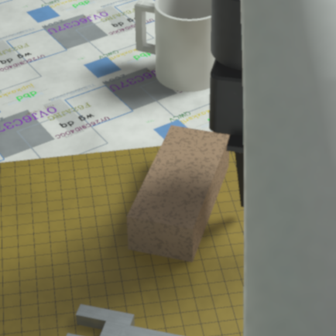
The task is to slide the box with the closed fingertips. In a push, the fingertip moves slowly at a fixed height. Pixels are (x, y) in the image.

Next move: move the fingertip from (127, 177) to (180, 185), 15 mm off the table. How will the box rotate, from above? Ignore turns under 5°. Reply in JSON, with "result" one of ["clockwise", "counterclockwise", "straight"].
{"result": "clockwise"}
